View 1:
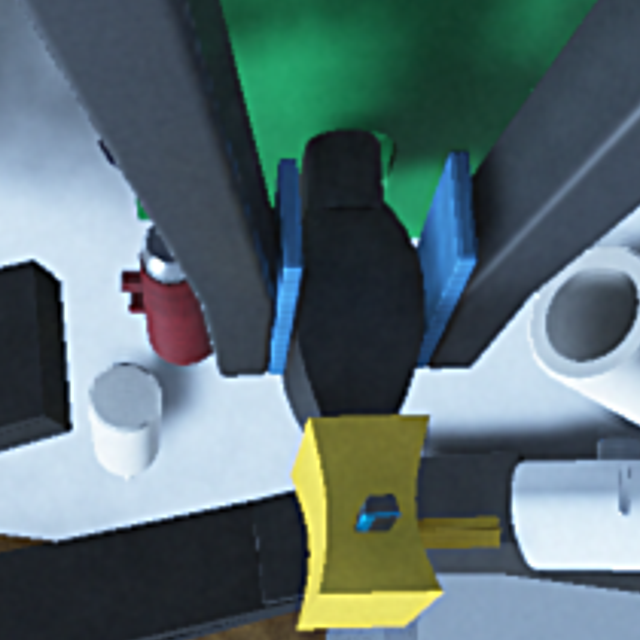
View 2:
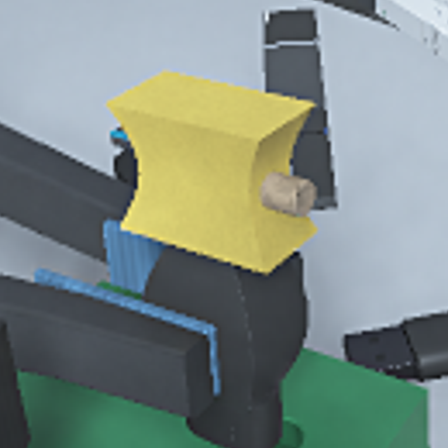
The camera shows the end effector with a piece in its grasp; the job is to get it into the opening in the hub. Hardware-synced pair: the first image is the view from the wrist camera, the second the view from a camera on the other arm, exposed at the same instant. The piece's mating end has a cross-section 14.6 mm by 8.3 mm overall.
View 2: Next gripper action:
Swing the piece's tail end 4° left and 6° toward the camera, pivoting on its tip. Move the piece 2.5 mm right. Then guide it straight in.

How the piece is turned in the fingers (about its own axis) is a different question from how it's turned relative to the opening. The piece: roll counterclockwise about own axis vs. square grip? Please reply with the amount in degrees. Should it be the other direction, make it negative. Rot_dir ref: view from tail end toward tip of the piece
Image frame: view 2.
-1

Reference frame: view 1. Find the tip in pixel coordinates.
[337, 160]

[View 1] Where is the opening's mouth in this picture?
[350, 163]

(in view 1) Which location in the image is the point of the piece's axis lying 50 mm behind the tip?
[364, 605]

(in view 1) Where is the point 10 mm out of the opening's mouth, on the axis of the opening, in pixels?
[344, 246]

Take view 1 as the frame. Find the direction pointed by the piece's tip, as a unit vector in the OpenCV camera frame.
[-0.02, -0.98, 0.22]

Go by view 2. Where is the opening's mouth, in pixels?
[252, 430]

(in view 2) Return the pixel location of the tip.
[234, 430]

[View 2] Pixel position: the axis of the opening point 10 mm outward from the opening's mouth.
[243, 380]

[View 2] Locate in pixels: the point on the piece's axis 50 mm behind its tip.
[209, 107]

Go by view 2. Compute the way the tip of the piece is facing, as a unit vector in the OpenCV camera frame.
[0.00, 0.83, 0.55]

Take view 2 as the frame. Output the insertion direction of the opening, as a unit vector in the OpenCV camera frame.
[0.04, 0.77, 0.64]

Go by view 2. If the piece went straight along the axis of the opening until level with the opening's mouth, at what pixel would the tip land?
[235, 433]

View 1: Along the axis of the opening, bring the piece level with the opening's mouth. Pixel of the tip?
[338, 155]

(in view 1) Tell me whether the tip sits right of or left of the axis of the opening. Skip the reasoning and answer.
left
